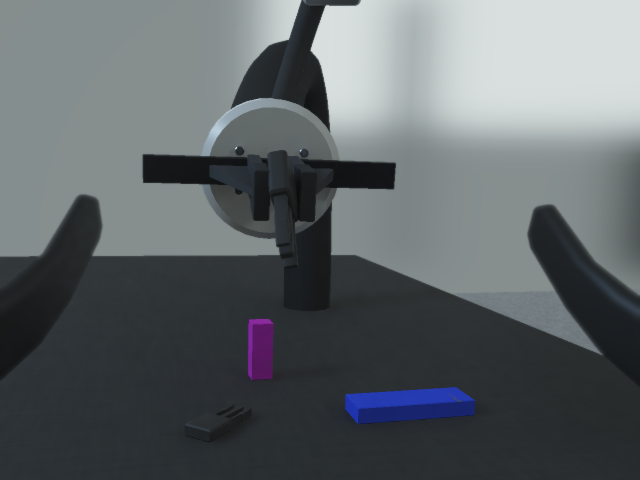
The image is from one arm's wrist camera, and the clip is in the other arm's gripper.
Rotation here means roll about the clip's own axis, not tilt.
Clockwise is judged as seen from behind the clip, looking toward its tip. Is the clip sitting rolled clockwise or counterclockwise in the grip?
clockwise
